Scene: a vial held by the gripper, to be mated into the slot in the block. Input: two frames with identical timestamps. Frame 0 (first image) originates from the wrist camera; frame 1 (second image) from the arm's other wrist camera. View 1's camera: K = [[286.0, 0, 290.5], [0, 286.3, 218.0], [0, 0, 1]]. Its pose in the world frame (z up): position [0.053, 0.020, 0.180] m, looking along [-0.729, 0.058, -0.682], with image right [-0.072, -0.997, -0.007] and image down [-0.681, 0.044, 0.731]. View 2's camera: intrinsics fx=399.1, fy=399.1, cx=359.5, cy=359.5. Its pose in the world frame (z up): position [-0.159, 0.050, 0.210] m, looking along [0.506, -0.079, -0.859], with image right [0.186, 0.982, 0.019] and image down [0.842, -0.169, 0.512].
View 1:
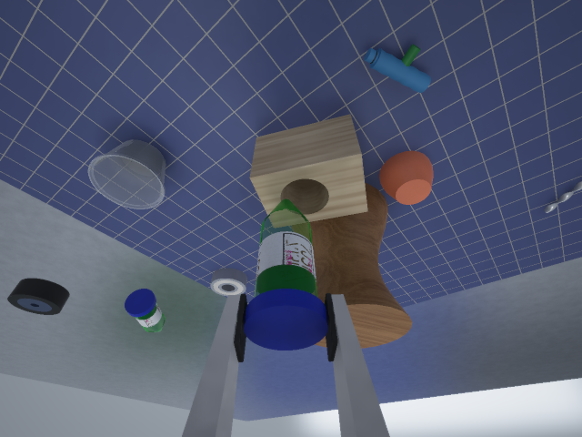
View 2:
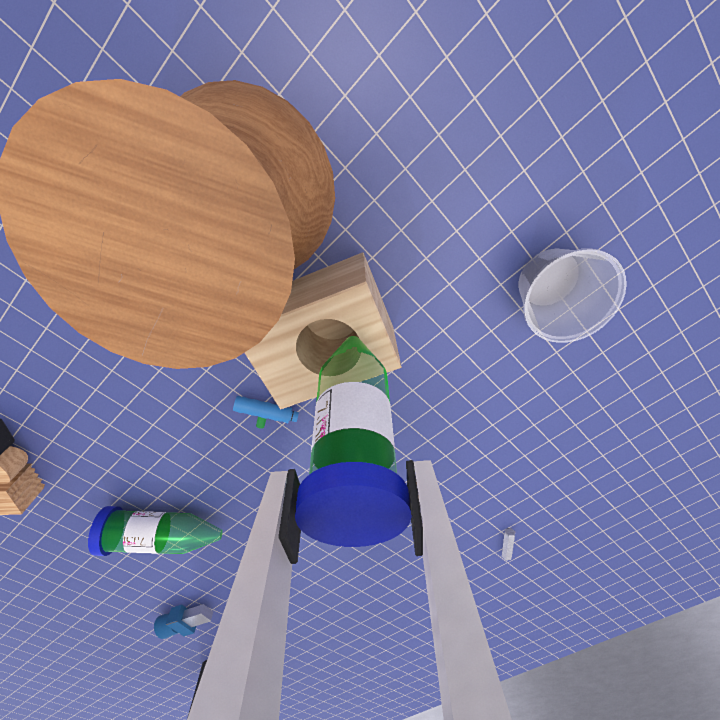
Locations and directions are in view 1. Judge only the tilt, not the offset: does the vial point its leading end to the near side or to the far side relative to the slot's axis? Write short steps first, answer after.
If it were straight, the vial would be seen about 44° from end-on
It's seen about 36° from end-on
Its rear end leans 44 - 36 = 8° to the near side, so its leading end points to the far side
Final answer: far side
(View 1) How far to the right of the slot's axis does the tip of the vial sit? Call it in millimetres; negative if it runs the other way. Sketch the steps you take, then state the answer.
Leading end at (285, 203), slot at (304, 197)
Gap along the axis ≈ 1.9 mm
Pushed straight in, it lands at (285, 201)
Its miss has a component of 18.7 px left
Scale that way ≈ 1.57 px/mm
Offset = 18.7 / 1.57 = 11.9 mm
Final answer: -11.9
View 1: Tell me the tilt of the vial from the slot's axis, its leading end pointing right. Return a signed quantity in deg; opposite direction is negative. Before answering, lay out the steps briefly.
Leading end at (285, 203)
50 mm back along its center line: (285, 261)
If it were straight, that would be at (284, 270)
The difference has a component of 2.3 px right
At about 1.96 px/mm, that's 2.3 / 1.96 = 1.2 mm
Its rear end leans asin(1.2 / 50) = 1° that way, so its leading end points left
Final answer: -1
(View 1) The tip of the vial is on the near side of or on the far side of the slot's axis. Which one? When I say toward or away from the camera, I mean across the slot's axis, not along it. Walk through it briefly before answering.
View 1: leading end at (285, 203), slot at (304, 197)
View 2: leading end at (353, 342), slot at (328, 348)
Let g be the gap along the axis, d the offset away from view 1's camera, and s the offset to the right in view 1
s ≈ -12.0 mm
In view 1 it looks 3.0 mm out along the axis: 0.68 g + 0.73 d + 0.04 s = 3.0
In view 2 it looks -4.2 mm out along the axis: 0.49 g - 0.84 d + 0.22 s = -4.2
Solving: g = 1.9 mm, d = 3.0 mm
Final answer: far side
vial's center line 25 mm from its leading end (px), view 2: (353, 378)
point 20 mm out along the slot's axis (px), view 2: (326, 371)
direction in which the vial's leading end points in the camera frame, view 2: [-0.01, -0.63, 0.78]
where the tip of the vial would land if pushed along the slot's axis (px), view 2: (353, 340)
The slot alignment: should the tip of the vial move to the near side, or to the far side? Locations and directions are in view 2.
far side
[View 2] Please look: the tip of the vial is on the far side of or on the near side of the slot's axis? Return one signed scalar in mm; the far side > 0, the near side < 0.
-5.2
